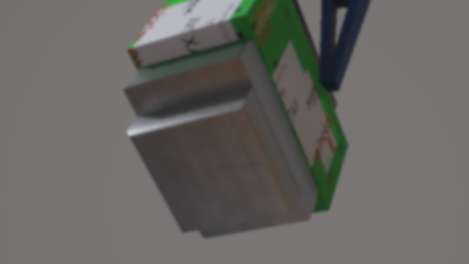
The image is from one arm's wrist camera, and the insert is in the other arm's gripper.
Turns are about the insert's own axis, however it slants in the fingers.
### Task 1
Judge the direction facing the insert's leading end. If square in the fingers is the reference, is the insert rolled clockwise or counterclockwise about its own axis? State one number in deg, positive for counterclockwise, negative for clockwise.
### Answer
15
